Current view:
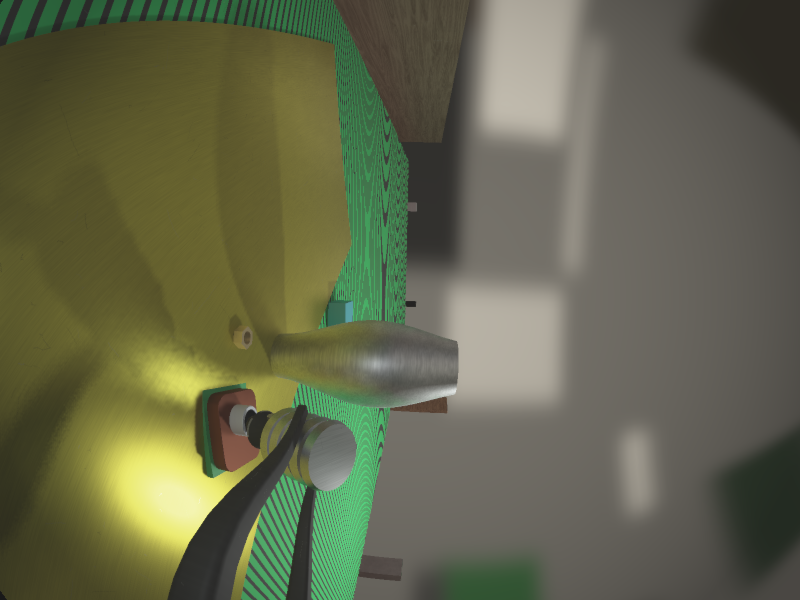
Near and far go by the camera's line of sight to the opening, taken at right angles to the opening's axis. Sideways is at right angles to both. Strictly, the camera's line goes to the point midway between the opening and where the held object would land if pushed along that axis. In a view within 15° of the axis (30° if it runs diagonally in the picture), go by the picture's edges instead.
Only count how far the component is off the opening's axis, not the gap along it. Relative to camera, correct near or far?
Far

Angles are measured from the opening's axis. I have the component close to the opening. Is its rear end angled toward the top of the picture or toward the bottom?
Bottom

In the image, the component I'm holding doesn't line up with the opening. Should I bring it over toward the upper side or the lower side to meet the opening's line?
upper

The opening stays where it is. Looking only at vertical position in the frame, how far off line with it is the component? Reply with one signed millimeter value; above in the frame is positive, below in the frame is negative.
-2.6 mm

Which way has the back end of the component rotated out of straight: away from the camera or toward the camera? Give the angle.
Toward the camera, 24°

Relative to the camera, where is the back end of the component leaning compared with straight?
Toward the camera

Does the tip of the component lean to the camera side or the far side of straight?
It leans to the far side, by 24°.
